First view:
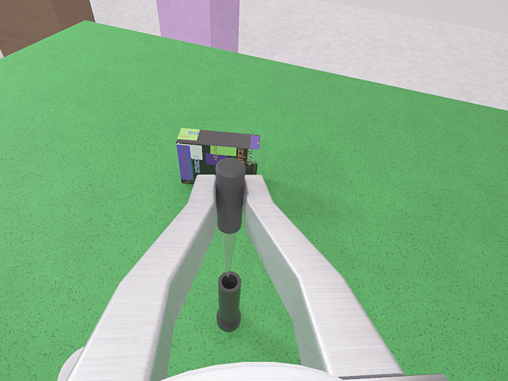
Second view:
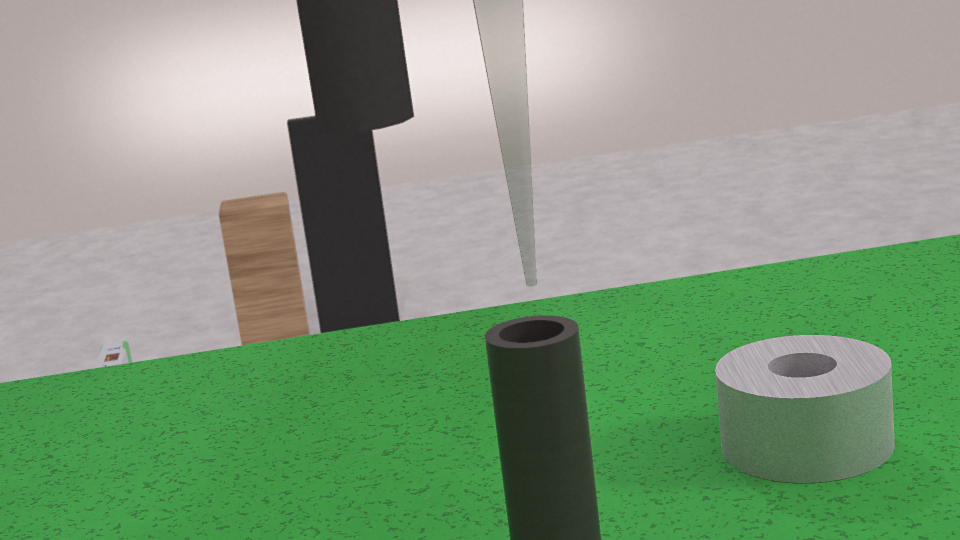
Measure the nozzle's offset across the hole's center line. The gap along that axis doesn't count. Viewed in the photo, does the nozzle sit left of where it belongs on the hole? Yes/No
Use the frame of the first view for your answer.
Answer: Yes
